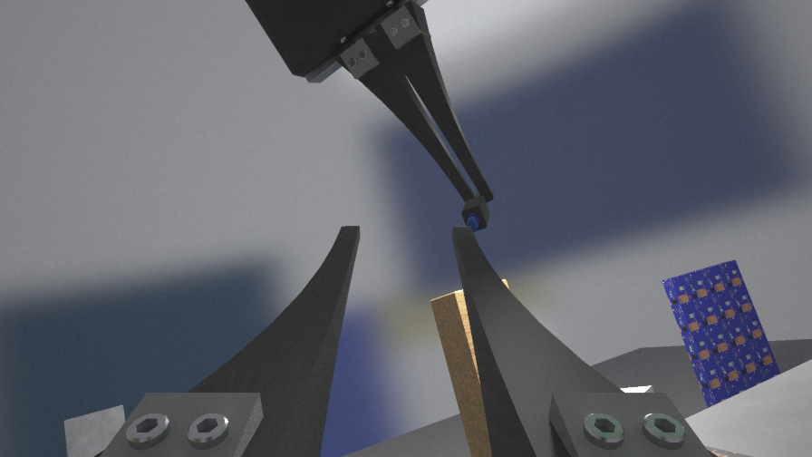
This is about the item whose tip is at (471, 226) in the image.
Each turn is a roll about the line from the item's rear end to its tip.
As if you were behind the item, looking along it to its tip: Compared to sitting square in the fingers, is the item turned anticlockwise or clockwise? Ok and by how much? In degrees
Anticlockwise, 10°

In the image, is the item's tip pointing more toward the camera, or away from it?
Toward
